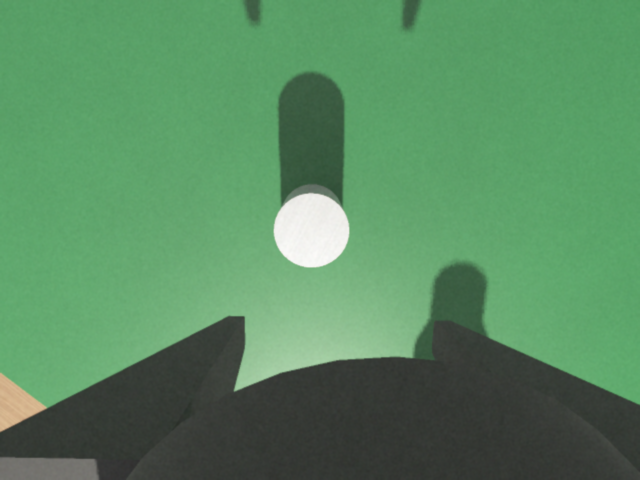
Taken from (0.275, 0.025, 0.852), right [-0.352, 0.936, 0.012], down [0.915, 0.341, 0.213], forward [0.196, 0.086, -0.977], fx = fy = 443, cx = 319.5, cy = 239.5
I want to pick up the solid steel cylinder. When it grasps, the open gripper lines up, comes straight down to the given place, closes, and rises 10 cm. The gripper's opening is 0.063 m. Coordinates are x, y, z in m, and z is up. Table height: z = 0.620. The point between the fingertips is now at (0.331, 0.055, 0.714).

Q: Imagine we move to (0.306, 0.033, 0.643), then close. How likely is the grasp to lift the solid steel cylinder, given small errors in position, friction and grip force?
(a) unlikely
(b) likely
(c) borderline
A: b

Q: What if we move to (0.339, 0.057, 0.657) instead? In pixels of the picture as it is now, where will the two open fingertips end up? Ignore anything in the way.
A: (262, 297) and (398, 301)

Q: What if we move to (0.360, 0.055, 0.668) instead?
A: (240, 345) and (380, 348)

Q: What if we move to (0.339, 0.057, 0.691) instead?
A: (253, 327) and (415, 330)

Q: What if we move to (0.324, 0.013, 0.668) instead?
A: (172, 240) and (320, 244)

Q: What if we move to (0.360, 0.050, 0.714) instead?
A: (205, 401) and (386, 405)

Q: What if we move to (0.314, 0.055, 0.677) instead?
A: (272, 258) and (425, 262)

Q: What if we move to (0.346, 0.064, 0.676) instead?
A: (268, 333) and (415, 336)

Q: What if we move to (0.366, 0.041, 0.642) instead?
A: (219, 324) and (343, 327)
